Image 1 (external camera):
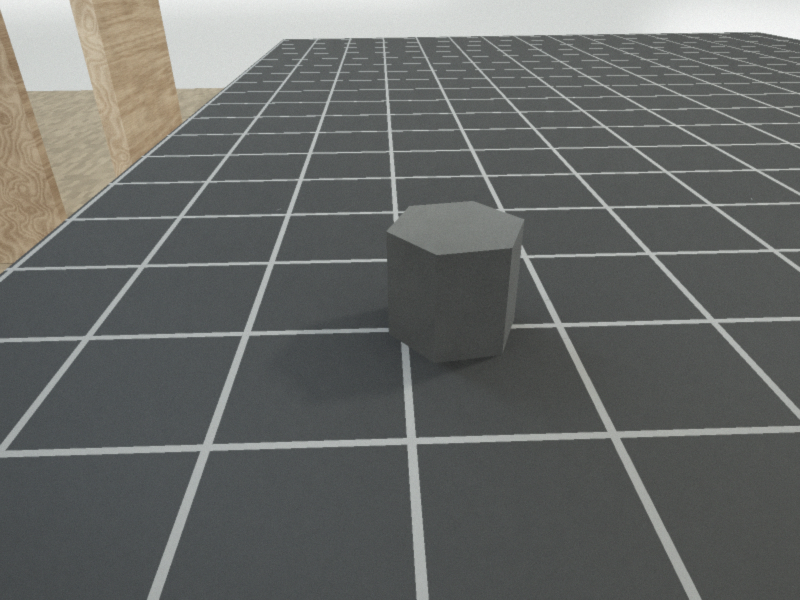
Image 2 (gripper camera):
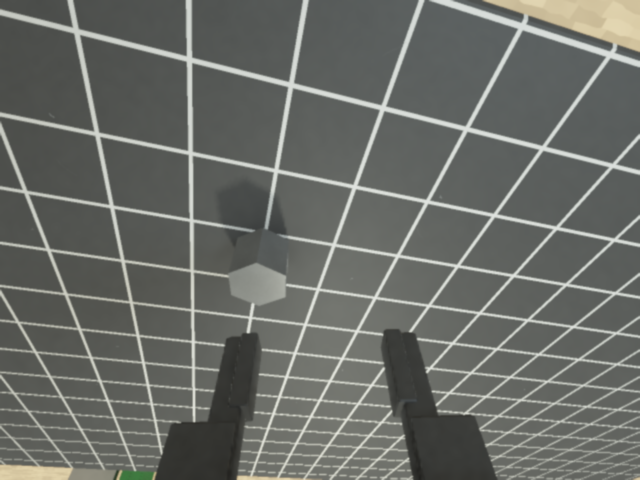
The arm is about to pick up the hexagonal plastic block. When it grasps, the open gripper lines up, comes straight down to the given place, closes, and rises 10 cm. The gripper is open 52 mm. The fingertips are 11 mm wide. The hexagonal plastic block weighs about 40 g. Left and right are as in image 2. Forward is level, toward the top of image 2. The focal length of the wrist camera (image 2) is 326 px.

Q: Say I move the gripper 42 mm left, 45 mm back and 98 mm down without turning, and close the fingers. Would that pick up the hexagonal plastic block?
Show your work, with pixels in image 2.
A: Open fingertips: [227, 260] and [297, 258]
Their height above the table: 10 mm
Way in: clear.
The fingers overlap it by 27 mm from their tips.
Width at the pads: 38 mm
Once gripped, the pads press on it about 5° from head-on.
Weight: about 40 g
Center of mass: [261, 266], 1 mm horizontally from the middle of where it's gripped
The pads can hold that.
Answer: Yes.

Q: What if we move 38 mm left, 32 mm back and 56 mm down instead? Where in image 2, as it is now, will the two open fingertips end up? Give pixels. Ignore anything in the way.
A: [215, 292] and [299, 290]

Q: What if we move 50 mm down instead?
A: [271, 260] and [367, 258]

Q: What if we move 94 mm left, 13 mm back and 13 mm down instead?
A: [69, 335] and [177, 332]
